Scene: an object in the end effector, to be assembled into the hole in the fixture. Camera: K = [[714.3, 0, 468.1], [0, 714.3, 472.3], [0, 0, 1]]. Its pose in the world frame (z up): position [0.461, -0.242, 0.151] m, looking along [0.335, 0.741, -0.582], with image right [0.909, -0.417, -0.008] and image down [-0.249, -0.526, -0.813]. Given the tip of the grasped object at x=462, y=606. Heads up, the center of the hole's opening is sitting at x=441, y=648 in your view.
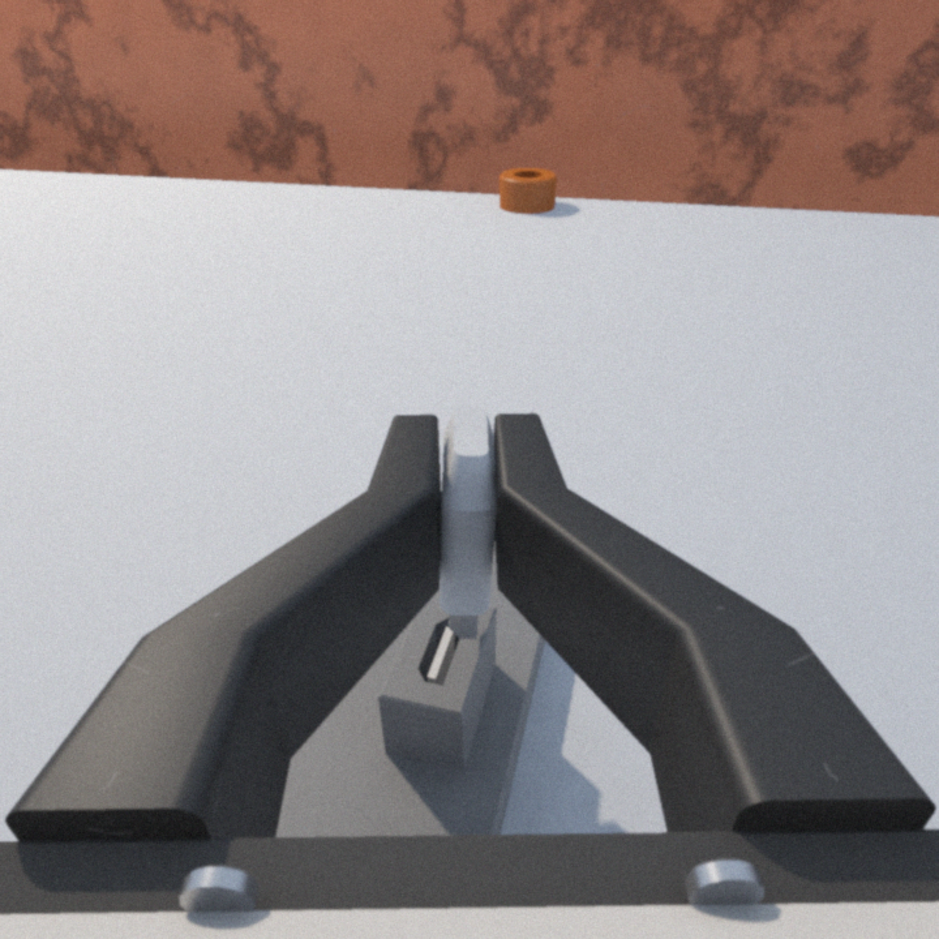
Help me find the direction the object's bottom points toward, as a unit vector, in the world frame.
[-0.03, 0.05, -1.00]
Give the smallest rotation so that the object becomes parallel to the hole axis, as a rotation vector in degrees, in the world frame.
[-3, -2, 0]
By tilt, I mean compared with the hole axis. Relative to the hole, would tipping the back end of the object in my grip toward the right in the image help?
No
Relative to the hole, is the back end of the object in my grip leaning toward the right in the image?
Yes
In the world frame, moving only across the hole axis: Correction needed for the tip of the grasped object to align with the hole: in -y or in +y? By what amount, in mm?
-y, 1.7 mm
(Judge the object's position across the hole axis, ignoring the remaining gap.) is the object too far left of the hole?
no
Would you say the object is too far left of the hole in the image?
No
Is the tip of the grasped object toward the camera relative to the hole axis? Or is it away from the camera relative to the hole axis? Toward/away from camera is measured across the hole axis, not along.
away
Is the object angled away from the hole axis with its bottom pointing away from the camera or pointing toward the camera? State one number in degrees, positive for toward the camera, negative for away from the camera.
-2
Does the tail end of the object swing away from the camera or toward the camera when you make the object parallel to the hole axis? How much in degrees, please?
away, 2°
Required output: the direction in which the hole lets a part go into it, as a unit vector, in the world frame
[0.00, 0.00, -1.00]
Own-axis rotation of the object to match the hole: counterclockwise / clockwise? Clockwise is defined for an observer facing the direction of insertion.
clockwise
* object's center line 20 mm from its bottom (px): x=466, y=517
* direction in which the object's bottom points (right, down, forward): [-0.04, 0.79, 0.61]
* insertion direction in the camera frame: [0.01, 0.81, 0.58]
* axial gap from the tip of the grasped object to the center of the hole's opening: 6.2 mm
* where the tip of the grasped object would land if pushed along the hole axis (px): x=463, y=632
